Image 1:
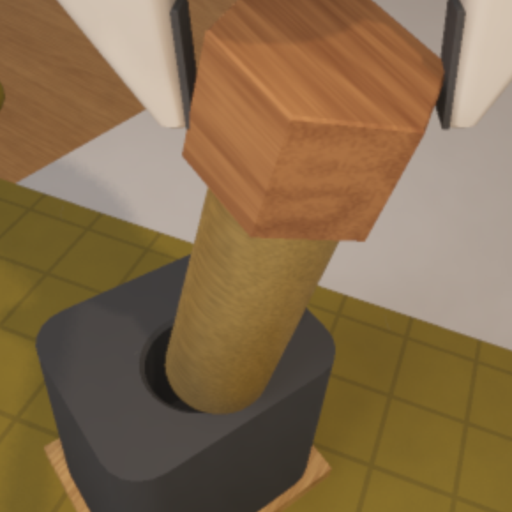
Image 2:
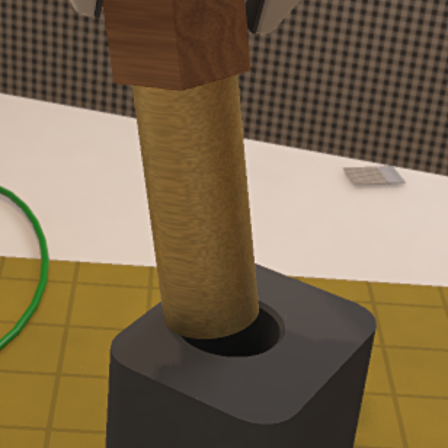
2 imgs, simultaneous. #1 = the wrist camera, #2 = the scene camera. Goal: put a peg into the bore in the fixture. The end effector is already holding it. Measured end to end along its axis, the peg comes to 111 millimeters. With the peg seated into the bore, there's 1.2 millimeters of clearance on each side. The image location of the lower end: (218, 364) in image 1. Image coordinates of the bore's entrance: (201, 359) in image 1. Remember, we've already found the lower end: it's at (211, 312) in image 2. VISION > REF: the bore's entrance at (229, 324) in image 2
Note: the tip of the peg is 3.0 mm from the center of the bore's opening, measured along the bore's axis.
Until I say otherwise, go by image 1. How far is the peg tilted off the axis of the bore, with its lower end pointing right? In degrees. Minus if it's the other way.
-8.5
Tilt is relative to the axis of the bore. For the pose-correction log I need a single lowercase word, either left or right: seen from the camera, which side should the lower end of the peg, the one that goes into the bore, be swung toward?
right
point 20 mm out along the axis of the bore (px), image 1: (202, 316)
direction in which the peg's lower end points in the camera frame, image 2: [0.09, 0.87, 0.48]
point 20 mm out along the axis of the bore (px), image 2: (235, 270)
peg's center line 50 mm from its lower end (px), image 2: (194, 168)
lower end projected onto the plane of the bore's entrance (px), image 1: (218, 370)
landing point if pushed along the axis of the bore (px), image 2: (210, 320)
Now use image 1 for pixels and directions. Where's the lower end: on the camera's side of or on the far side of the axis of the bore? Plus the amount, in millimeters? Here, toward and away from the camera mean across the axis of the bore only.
camera's side, 3.7 mm
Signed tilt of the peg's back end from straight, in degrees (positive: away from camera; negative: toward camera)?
-6.5°
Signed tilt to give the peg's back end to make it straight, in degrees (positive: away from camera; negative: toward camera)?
+6.5°
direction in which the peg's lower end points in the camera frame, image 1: [-0.29, 0.64, 0.71]
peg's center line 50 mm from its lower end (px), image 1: (256, 262)
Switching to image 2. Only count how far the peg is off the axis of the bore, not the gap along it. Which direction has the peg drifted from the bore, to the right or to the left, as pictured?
It has drifted to the left.
